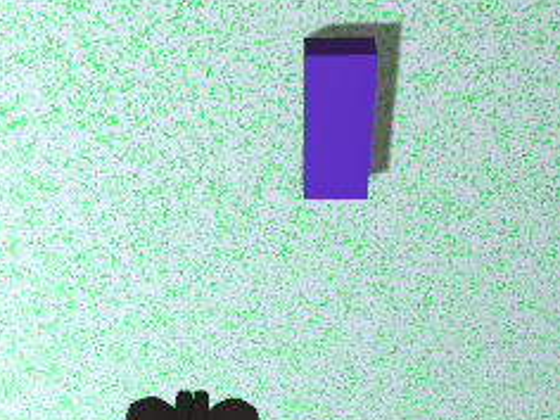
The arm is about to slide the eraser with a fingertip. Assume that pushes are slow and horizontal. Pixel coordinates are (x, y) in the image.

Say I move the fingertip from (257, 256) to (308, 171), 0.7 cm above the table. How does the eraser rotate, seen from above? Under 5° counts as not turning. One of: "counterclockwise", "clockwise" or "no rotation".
no rotation
